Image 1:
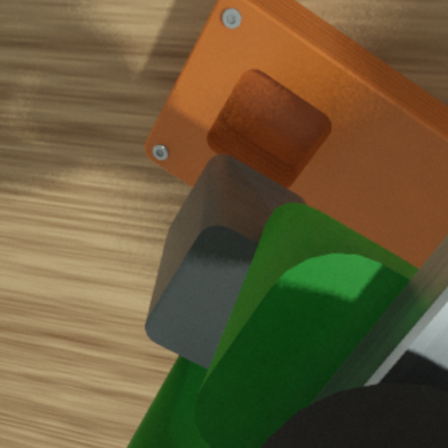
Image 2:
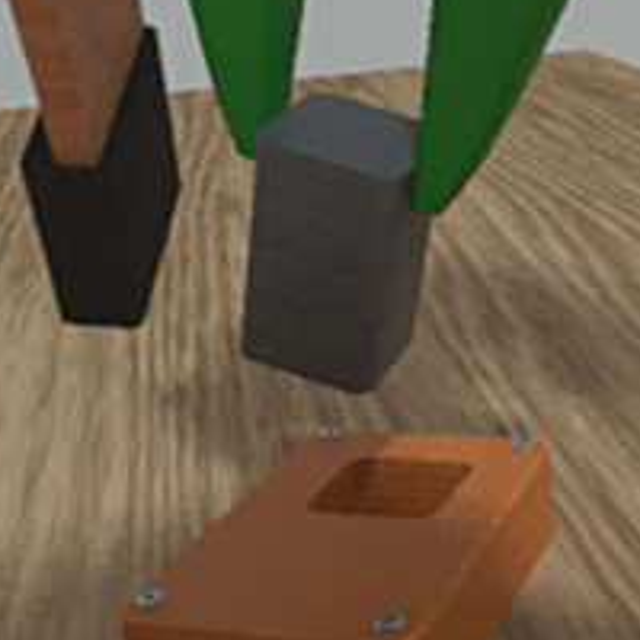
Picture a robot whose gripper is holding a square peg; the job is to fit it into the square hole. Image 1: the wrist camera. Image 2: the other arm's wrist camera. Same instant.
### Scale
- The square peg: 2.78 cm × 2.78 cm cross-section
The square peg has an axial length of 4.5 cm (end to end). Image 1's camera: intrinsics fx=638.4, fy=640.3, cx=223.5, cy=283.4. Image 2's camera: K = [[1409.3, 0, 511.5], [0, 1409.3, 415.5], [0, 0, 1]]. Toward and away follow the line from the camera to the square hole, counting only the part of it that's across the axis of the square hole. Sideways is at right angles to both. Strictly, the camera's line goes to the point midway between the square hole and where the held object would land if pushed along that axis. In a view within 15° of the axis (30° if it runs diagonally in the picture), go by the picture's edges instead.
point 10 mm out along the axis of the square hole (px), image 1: [257, 149]
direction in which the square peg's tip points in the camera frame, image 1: [0.02, -0.46, 0.89]
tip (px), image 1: [236, 222]
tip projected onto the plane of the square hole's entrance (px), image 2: [347, 494]
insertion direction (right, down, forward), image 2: [0.07, 0.93, 0.36]
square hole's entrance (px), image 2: [390, 486]
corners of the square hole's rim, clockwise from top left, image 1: [248, 62], [338, 123], [282, 197], [201, 143]
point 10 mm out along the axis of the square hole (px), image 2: [385, 441]
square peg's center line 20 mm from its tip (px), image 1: [236, 256]
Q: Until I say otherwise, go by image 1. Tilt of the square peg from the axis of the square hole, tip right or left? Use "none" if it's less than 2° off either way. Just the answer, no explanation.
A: left
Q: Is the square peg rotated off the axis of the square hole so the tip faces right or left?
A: left
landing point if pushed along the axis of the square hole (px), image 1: [267, 163]
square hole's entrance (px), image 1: [266, 133]
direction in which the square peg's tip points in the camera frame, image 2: [-0.18, 0.81, 0.55]
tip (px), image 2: [328, 343]
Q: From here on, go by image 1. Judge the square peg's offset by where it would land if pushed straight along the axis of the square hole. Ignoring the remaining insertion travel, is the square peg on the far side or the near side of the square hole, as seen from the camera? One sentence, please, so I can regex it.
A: It is on the far side.
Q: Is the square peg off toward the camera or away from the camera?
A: away from the camera
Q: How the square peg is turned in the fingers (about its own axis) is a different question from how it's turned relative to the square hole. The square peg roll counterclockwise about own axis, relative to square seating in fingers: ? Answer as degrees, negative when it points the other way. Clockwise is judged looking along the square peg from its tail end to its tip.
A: 0
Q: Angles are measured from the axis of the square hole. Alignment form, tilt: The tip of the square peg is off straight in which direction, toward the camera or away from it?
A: The tip is off straight by 17° away from the camera.
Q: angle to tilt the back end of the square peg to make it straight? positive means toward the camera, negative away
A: -17°
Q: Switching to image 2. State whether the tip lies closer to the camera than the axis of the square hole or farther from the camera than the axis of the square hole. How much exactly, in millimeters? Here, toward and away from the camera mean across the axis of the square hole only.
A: 1.1 mm closer
